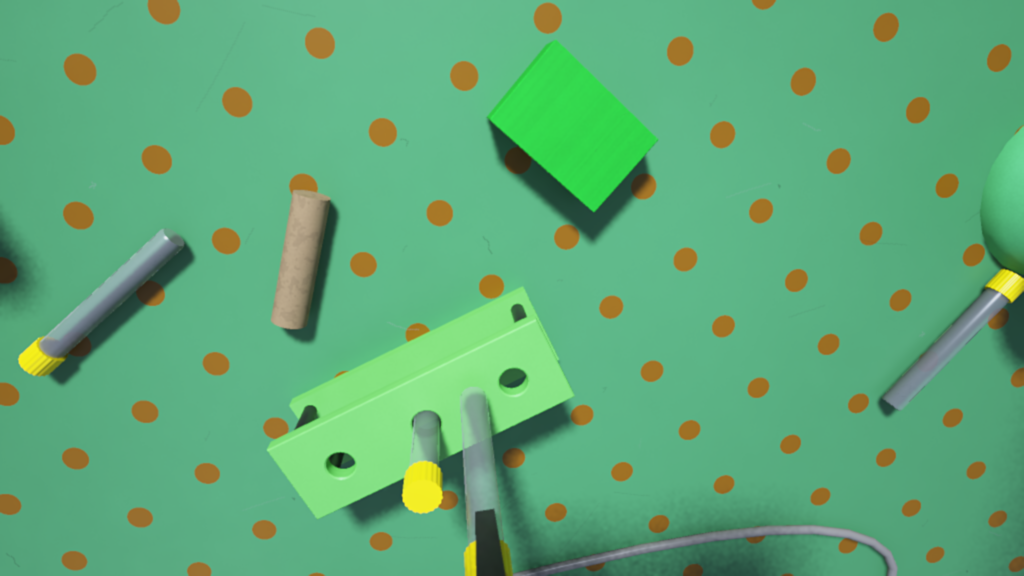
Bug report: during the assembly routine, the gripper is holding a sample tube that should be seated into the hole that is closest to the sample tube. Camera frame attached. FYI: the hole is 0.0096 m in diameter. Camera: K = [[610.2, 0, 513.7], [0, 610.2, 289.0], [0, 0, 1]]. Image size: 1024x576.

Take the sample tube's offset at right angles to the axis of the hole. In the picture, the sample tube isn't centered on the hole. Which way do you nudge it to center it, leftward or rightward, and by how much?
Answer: Rightward, 13.5 mm
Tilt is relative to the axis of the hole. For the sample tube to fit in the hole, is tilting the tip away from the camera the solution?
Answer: Yes
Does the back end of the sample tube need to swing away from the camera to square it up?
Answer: No
